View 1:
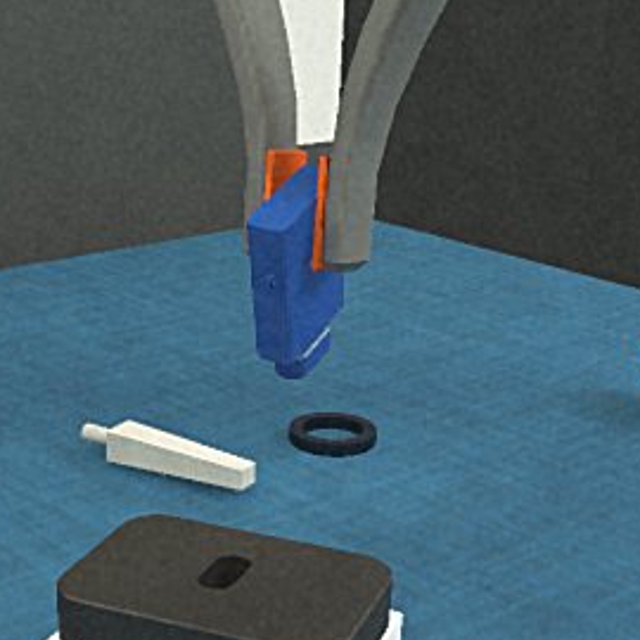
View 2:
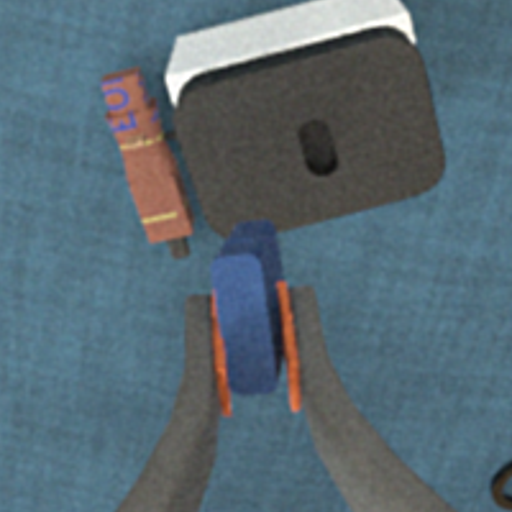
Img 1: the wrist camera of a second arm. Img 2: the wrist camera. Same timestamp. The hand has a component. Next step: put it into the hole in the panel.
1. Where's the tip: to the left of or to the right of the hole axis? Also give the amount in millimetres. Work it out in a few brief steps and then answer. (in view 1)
Tip at [302, 358], hole at [224, 572]
Gap along the axis ≈ 51.0 mm
Pushed straight in, it lands at [293, 585]
Its miss has a component of 68.9 px to the right
Scale that way ≈ 4.64 px/mm
Offset = 68.9 / 4.64 = 14.8 mm
=> right, 14.8 mm
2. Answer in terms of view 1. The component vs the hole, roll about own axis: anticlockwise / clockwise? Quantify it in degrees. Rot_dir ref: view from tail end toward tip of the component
clockwise, 8°
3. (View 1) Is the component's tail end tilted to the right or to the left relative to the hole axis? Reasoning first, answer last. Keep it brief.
Tip at [302, 358]
30 mm back along its center line: [296, 227]
If it were straight, that would be at [309, 208]
The difference has a component of 13.6 px to the left
At about 5.33 px/mm, that's 13.6 / 5.33 = 2.6 mm
Its tail end leans asin(2.6 / 30) = 5° that way, so its tip points to the right
=> left
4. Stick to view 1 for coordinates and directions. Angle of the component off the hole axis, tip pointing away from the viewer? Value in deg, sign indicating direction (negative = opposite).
18
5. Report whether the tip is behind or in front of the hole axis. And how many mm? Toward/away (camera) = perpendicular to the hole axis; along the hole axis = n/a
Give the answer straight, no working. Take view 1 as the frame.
in front, 5.1 mm
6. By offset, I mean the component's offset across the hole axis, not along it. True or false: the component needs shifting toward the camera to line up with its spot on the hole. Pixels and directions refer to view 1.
False
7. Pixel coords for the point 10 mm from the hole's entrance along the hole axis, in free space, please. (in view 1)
[225, 530]
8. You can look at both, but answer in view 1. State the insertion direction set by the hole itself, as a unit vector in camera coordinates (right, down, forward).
[-0.03, 0.92, 0.39]
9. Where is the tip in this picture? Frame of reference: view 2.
[265, 270]
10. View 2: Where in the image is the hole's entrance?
[318, 148]
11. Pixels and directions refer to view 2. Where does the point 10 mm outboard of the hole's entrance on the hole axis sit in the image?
[322, 164]
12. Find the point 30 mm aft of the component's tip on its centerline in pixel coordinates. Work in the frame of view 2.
[248, 315]
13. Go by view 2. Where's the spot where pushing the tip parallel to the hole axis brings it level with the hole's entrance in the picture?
[260, 165]
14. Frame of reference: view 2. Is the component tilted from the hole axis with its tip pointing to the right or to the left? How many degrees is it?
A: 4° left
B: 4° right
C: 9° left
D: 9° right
B
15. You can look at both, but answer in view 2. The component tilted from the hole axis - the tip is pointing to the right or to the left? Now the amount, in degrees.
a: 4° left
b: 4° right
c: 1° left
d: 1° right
b
